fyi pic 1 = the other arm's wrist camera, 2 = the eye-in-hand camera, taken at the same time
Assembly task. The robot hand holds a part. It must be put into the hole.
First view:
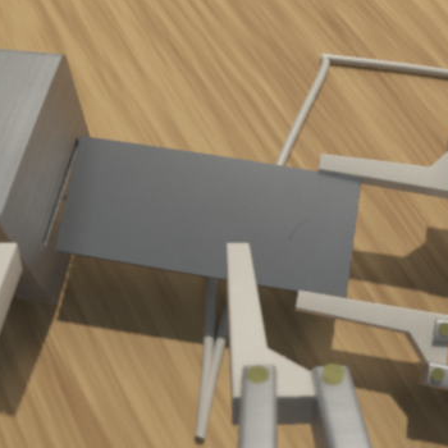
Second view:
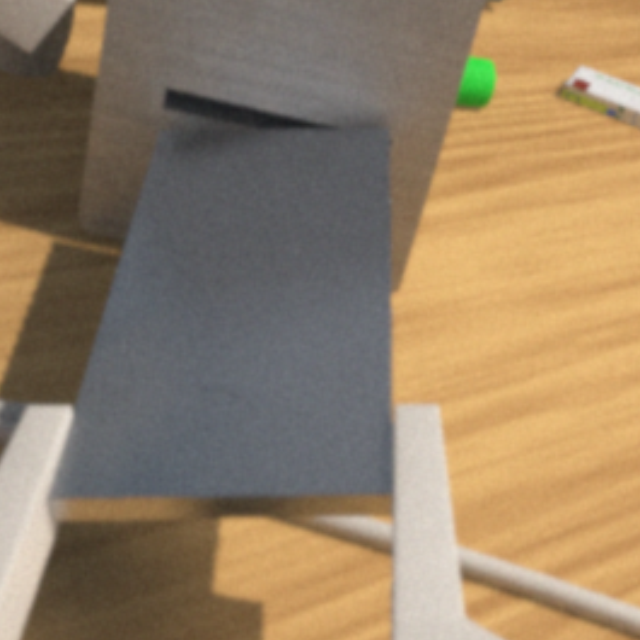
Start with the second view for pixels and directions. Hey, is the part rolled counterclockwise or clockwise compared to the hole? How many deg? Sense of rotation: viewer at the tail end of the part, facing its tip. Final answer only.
15° counterclockwise
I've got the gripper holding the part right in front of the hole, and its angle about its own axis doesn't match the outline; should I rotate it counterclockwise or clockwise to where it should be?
Rotate it 15° clockwise.
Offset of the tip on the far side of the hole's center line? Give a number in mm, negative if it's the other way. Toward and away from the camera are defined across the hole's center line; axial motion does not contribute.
1.8
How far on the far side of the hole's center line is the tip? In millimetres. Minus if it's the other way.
1.8
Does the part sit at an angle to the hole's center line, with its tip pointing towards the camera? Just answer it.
Yes
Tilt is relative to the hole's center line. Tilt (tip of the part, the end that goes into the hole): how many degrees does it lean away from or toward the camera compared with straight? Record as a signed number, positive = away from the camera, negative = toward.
-2°
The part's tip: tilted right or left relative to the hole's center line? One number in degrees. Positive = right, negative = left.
-1
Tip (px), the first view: [68, 192]
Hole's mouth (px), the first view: [61, 189]
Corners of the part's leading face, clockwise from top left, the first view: [80, 135], [82, 139], [57, 251], [54, 249]
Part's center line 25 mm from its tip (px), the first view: [137, 203]
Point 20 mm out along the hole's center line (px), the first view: [116, 197]
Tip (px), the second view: [275, 139]
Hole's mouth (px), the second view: [278, 124]
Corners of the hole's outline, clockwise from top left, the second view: [165, 87], [392, 140], [387, 161], [162, 109]
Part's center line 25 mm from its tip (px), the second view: [265, 206]
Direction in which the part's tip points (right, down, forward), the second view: [-0.02, -0.59, 0.81]
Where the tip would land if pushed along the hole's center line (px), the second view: [276, 133]
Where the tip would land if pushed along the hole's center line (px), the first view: [62, 192]
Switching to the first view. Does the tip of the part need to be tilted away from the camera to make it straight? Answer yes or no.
yes
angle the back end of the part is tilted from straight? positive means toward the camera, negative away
-2°
